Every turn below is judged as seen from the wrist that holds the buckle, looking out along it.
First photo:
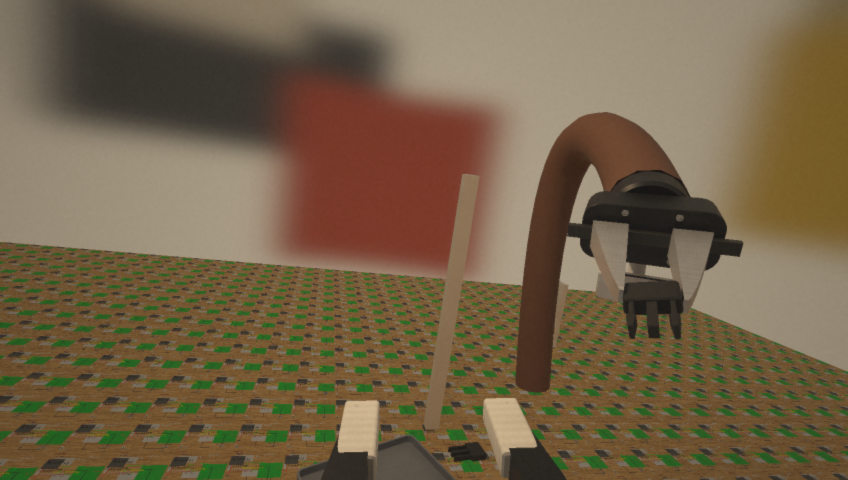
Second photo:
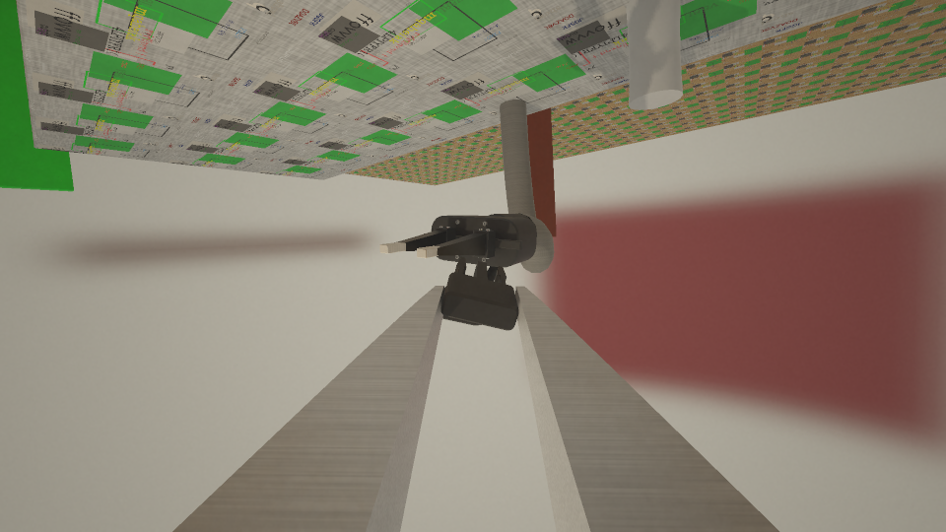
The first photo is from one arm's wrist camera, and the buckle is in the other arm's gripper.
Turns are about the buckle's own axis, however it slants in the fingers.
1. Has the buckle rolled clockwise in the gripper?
yes

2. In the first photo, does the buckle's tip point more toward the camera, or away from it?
toward
